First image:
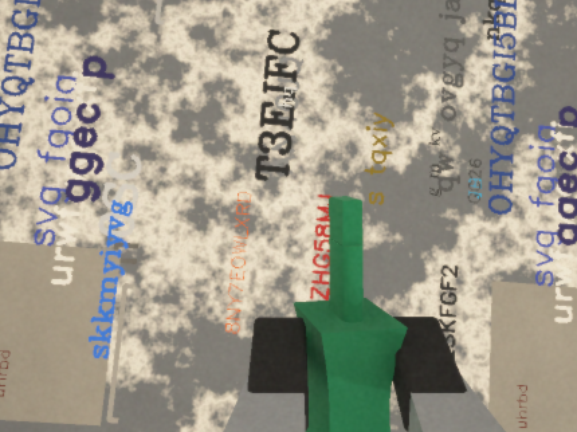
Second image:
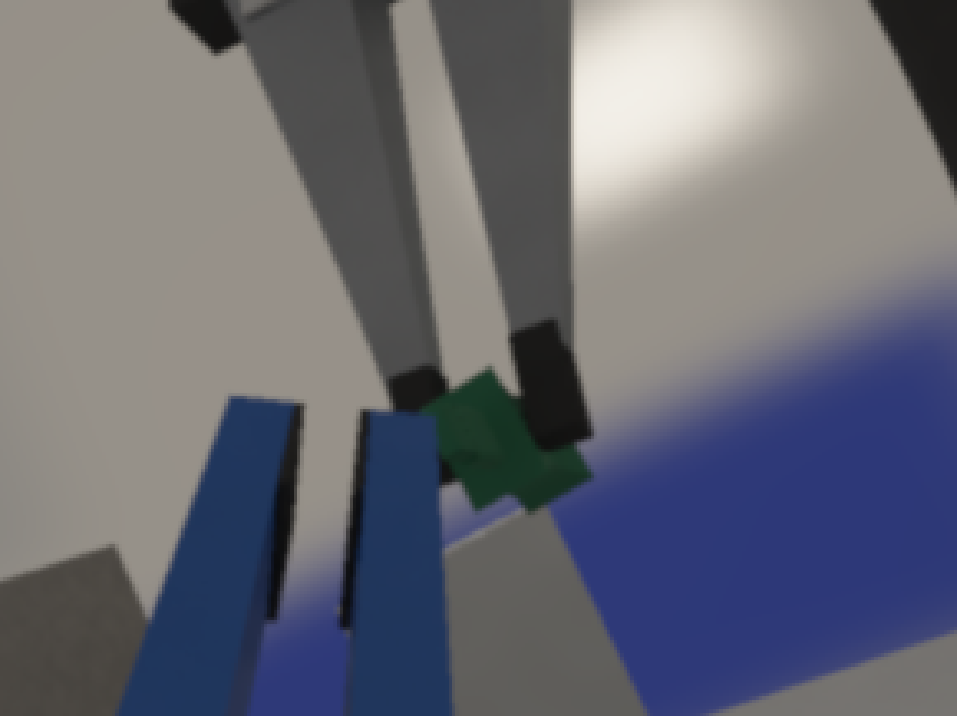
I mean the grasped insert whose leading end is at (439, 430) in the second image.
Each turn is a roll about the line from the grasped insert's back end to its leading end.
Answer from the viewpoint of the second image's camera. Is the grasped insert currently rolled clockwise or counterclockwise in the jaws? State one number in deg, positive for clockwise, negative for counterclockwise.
-12.5

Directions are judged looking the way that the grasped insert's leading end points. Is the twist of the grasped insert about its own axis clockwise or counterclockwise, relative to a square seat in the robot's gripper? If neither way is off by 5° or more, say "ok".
Clockwise
